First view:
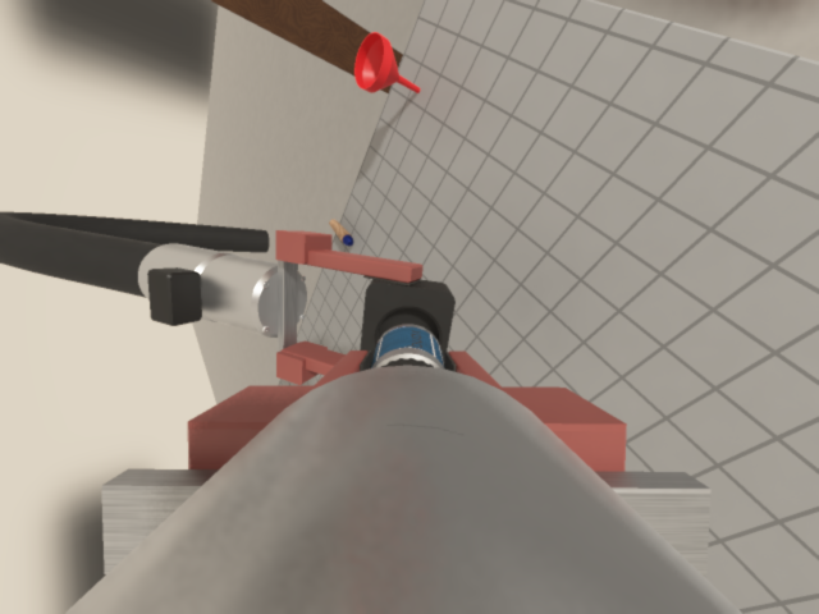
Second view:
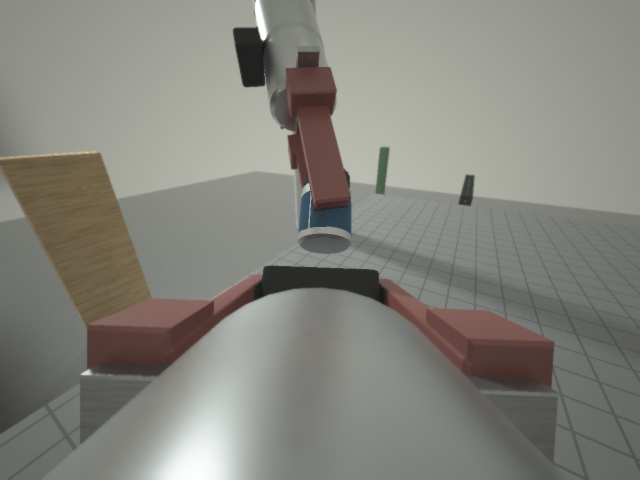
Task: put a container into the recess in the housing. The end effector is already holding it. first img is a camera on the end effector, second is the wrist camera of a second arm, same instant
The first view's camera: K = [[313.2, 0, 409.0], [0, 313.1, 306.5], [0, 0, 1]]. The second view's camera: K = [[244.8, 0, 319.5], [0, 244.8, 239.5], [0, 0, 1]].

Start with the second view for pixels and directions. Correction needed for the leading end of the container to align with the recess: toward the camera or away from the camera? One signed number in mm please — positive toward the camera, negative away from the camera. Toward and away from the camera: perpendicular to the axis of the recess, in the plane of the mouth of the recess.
-0.1
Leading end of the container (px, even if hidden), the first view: [408, 353]
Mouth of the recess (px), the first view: [408, 338]
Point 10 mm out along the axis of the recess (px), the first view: [408, 344]
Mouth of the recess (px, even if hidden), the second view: [322, 278]
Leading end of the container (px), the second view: [324, 246]
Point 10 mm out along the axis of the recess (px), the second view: [323, 264]
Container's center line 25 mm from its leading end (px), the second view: [325, 214]
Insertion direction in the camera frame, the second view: [-0.04, 0.93, -0.36]
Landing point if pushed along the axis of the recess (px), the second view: [323, 278]
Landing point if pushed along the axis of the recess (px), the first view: [408, 339]
